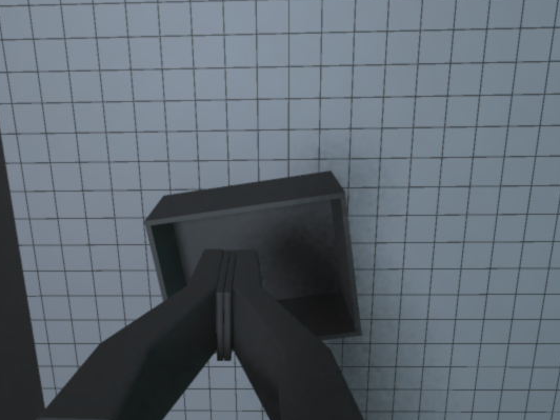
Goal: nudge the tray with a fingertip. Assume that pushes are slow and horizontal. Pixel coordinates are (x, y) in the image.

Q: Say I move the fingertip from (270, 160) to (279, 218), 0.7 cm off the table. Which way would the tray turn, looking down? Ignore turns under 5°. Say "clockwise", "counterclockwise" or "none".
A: clockwise
